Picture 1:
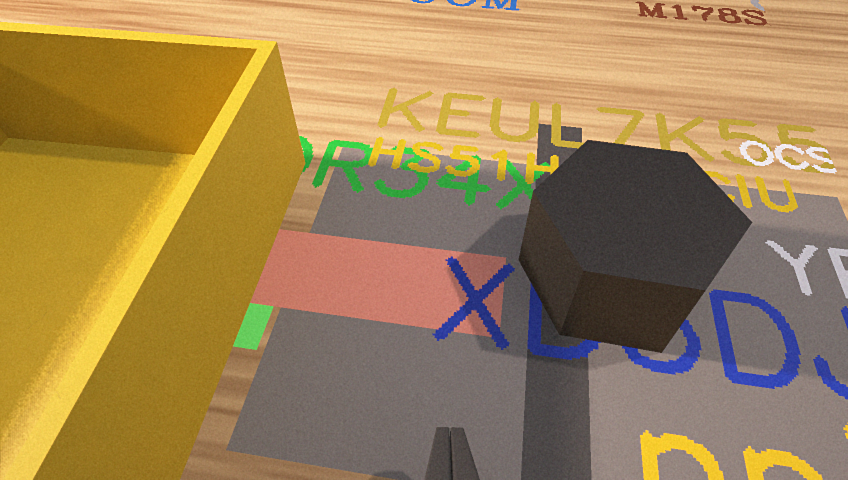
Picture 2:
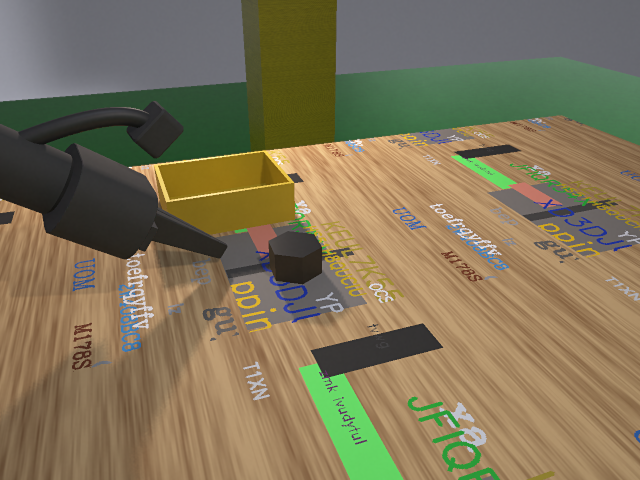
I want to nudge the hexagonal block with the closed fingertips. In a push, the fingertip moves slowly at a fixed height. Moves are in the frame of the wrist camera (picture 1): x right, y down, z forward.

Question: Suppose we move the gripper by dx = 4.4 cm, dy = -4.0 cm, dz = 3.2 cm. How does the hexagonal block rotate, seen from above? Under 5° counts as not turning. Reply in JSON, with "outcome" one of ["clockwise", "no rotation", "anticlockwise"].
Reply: {"outcome": "no rotation"}

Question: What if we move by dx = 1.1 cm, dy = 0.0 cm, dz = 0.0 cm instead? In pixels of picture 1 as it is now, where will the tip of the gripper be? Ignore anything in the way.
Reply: (505, 456)
